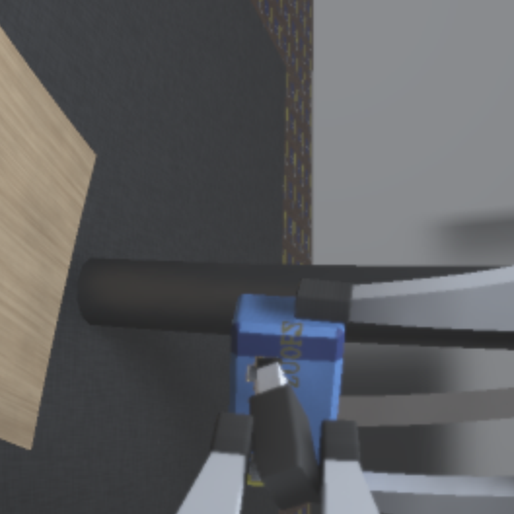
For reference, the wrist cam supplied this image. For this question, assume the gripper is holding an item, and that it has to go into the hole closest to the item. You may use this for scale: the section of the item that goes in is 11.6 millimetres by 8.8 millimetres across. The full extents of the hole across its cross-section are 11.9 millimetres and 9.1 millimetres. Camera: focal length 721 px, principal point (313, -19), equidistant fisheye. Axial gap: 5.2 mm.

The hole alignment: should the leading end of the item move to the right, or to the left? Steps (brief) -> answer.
Tip at (274, 380), hole at (267, 374)
Gap along the axis ≈ 5.2 mm
Pushed straight in, it lands at (275, 371)
Its miss has a component of 7.9 px to the right
Scale that way ≈ 3.36 px/mm
Offset = 7.9 / 3.36 = 2.4 mm
Answer: left

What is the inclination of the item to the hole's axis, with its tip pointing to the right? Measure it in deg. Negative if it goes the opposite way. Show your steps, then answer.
Tip at (274, 380)
30 mm back along its center line: (283, 440)
If it were straight, that would be at (269, 440)
The difference has a component of 13.7 px to the right
At about 3.93 px/mm, that's 13.7 / 3.93 = 3.5 mm
Its rear end leans asin(3.5 / 30) = 7° that way, so its tip points to the left
Answer: -7

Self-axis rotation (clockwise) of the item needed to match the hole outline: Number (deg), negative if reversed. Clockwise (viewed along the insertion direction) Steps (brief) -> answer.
Across its tip, its midline runs from (260, 385) to (288, 375)
Matched to the hole, that would run from (259, 380) to (289, 380)
So it's rolled about 25° anticlockwise
Answer: 25

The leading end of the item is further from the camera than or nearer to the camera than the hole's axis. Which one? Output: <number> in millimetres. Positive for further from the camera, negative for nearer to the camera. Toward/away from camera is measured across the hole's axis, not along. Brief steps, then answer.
Tip at (274, 380), hole at (267, 374)
Gap along the axis ≈ 5.2 mm
Pushed straight in, it lands at (275, 371)
Its miss has a component of 4.2 px nearer to the camera
Scale that way ≈ 2.68 px/mm
Offset = 4.2 / 2.68 = 1.6 mm
Answer: -1.6

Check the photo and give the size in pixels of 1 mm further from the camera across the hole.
2.7

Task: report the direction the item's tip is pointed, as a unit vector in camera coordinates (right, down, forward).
[-0.12, -0.03, 0.99]

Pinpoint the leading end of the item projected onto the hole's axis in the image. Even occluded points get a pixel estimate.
(266, 383)
